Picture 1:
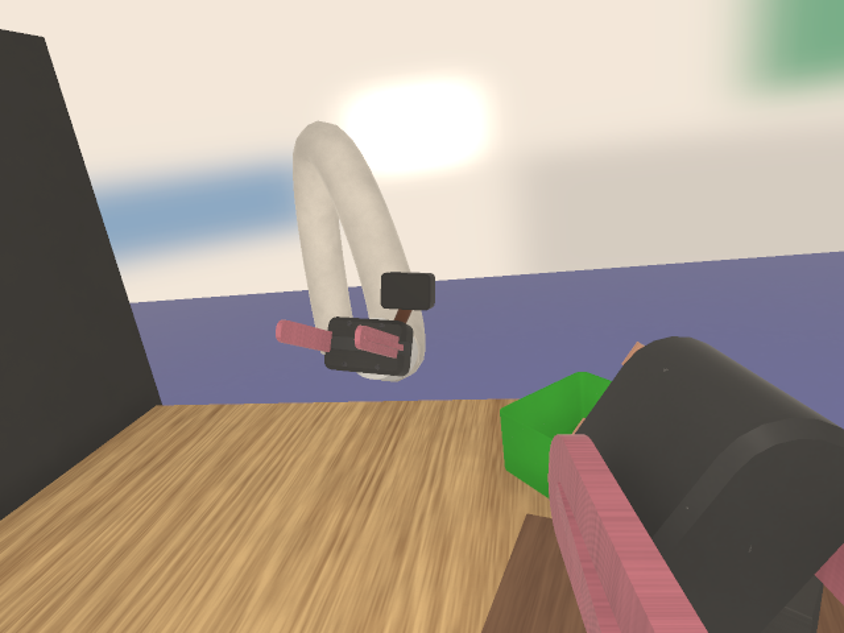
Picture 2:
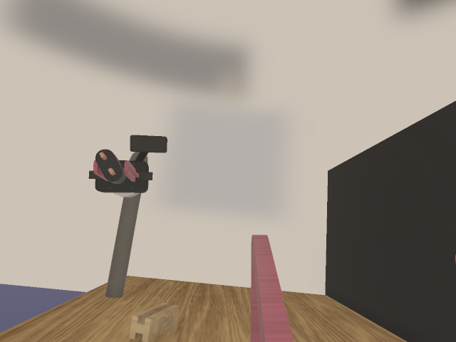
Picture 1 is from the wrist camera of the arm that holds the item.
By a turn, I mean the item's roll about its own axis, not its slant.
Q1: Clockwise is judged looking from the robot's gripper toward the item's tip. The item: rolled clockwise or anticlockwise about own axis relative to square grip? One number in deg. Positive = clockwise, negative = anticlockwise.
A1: +30
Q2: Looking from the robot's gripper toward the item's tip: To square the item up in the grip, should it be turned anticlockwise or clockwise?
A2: Anticlockwise
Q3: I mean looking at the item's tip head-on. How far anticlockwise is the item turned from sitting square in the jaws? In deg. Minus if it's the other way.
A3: +30
